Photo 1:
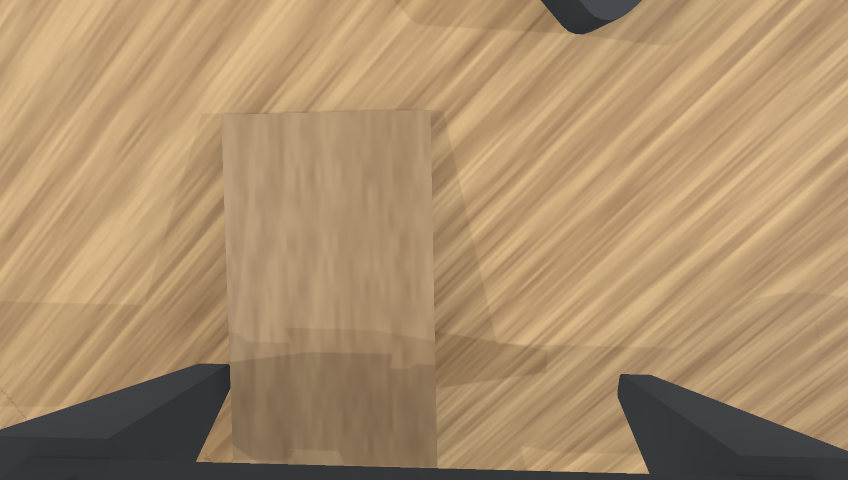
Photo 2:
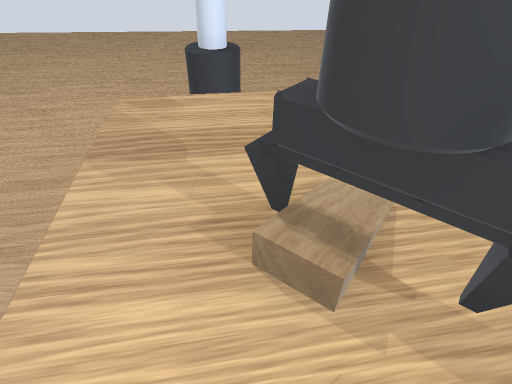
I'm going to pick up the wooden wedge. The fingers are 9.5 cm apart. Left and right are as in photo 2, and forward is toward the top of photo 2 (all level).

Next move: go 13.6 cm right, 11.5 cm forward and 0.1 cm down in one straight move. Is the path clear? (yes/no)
no
